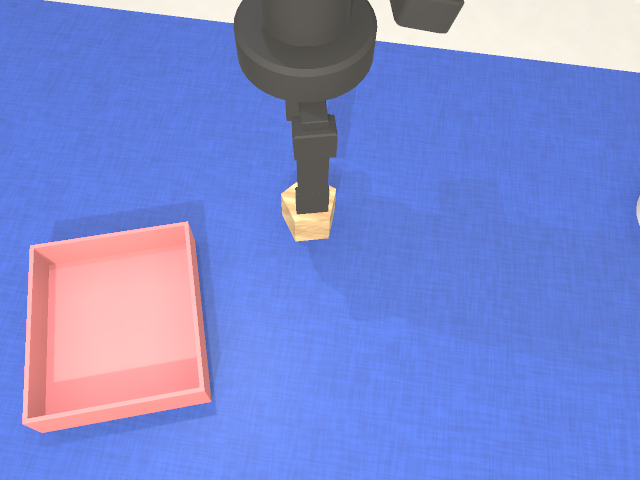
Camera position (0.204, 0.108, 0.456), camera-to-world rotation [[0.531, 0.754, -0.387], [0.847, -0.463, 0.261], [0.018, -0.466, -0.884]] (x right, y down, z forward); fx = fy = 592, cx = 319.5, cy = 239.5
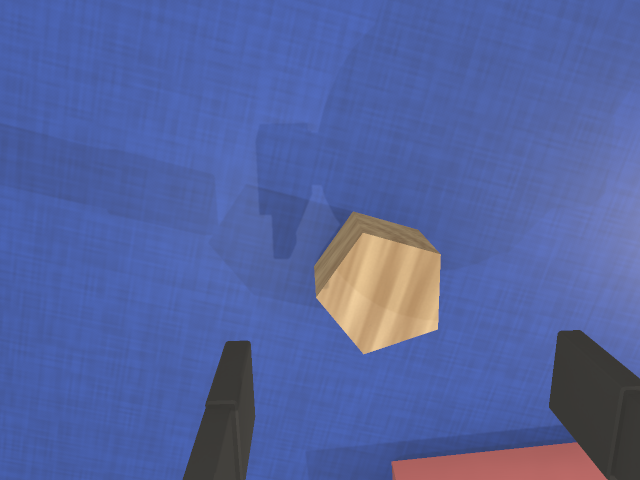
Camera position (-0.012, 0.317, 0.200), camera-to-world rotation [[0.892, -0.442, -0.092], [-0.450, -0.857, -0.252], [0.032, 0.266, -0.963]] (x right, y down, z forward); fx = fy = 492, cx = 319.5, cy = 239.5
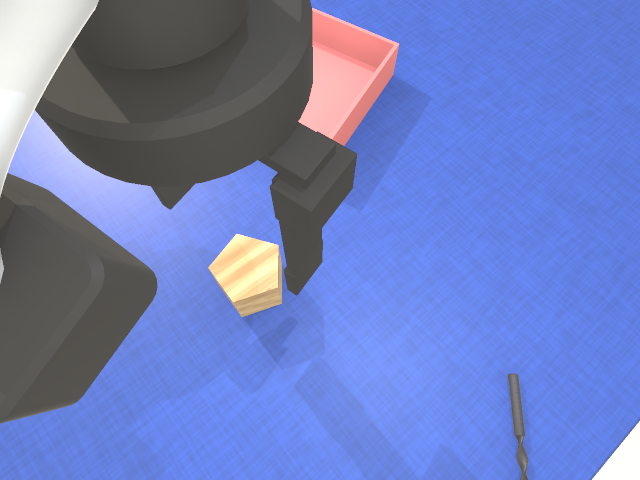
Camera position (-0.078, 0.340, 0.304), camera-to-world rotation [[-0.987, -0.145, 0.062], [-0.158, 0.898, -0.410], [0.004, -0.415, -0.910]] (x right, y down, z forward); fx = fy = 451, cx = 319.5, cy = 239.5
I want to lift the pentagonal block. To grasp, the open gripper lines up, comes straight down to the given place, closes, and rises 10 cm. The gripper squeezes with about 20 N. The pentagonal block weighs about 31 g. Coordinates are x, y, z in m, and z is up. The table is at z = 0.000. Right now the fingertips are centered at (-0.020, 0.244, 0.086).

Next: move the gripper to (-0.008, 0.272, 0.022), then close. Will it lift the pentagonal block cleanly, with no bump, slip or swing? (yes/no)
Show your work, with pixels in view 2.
Open fingertips: (261, 215) and (474, 209)
Their height above the table: 0.022 m
Way in: clear.
The fingers overlap it by 0.013 m from their tips.
They meet a corner or a slope.
That's too steep for friction to hold.
Answer: no
